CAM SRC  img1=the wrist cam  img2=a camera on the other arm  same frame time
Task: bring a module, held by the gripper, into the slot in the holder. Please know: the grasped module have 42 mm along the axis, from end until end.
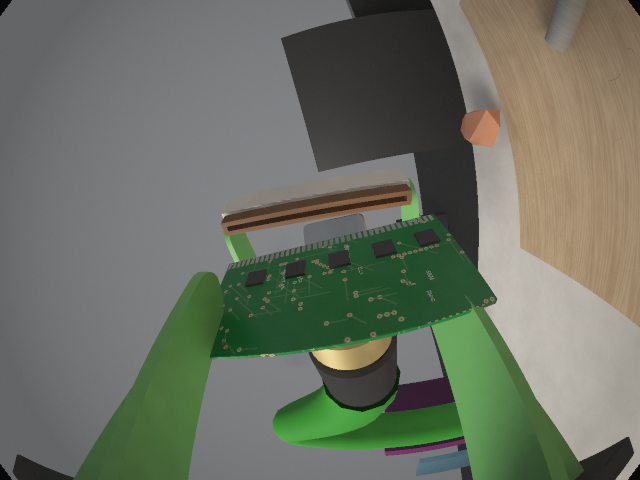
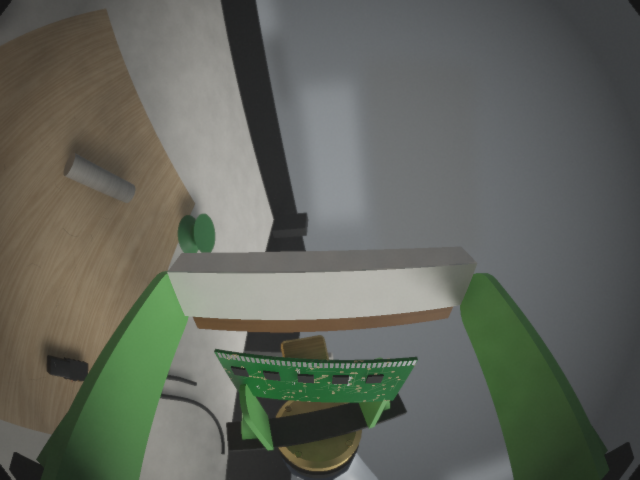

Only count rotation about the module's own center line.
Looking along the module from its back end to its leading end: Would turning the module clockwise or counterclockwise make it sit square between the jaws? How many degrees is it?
16° clockwise
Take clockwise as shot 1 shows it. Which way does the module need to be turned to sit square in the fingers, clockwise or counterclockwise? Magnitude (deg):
16° clockwise
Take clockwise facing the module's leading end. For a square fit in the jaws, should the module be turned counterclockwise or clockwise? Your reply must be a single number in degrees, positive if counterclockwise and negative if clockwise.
16
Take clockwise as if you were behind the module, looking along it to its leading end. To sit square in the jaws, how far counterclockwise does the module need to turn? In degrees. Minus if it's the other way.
-16
